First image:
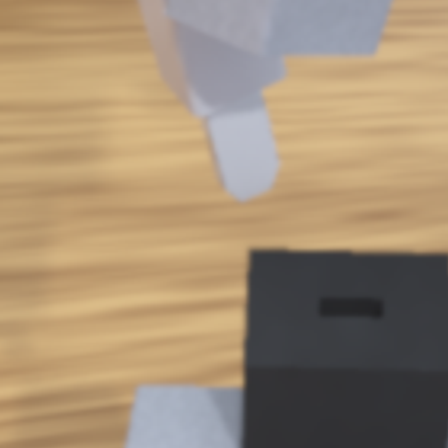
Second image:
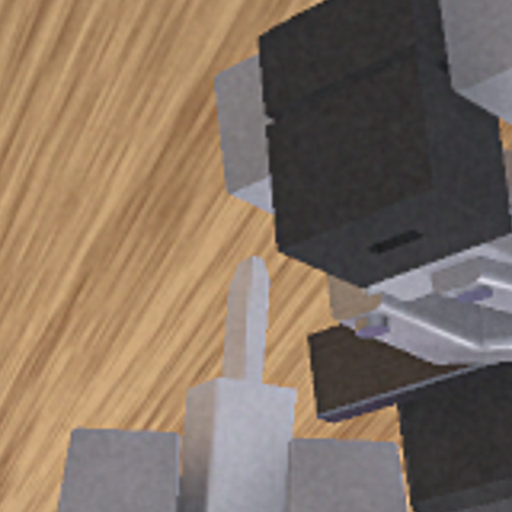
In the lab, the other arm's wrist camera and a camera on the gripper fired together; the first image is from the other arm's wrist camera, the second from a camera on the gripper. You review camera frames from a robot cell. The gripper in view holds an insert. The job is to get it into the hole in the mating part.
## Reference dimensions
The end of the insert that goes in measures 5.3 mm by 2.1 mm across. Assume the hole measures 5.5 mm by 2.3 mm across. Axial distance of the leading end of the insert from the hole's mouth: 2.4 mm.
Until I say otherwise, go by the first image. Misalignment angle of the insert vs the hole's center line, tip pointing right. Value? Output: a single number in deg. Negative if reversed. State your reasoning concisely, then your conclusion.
Tip at [253, 191]
10 mm back along its center line: [228, 97]
If it were straight, that would be at [254, 94]
The difference has a component of 25.4 px left
At about 12.17 px/mm, that's 25.4 / 12.17 = 2.1 mm
Its rear end leans asin(2.1 / 10) = 12° that way, so its tip points right
Final answer: 12
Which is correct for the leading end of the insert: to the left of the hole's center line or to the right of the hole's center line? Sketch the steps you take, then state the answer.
Tip at [253, 191], hole at [350, 307]
Gap along the axis ≈ 2.4 mm
Pushed straight in, it lands at [253, 213]
Its miss has a component of 101.2 px left
Scale that way ≈ 11.66 px/mm
Offset = 101.2 / 11.66 = 8.7 mm
Final answer: Left
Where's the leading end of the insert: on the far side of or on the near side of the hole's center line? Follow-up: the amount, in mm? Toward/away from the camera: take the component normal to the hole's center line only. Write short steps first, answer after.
The first image: tip at [253, 191], hole at [350, 307]
The second image: tip at [250, 260], hole at [395, 242]
Let g be the gap along the axis, d the offset away from the first image's camera, and s the offset to the right in the first image
s ≈ -8.7 mm
In the first image it looks 9.4 mm out along the axis: 0.73 g + 0.68 d + 0.03 s = 9.4
In the second image it looks -0.1 mm out along the axis: 0.92 g - 0.34 d - 0.2 s = -0.1
Solving: g = 2.3 mm, d = 11.7 mm
Final answer: 11.7 mm to the far side
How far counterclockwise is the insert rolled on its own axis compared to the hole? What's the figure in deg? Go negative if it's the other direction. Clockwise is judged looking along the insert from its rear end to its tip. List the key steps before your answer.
Across its tip, its midline runs from [237, 199] to [269, 184]
Matched to the hole, that would run from [236, 194] to [270, 189]
So it's rolled about 28° counterclockwise
Final answer: 28
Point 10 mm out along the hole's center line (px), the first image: [358, 213]
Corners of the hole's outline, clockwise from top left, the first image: [317, 296], [383, 298], [384, 317], [317, 316]
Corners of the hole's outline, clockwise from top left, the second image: [364, 248], [412, 229], [426, 236], [377, 254]
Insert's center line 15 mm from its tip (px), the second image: [238, 419]
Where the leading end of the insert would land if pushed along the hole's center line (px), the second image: [248, 237]
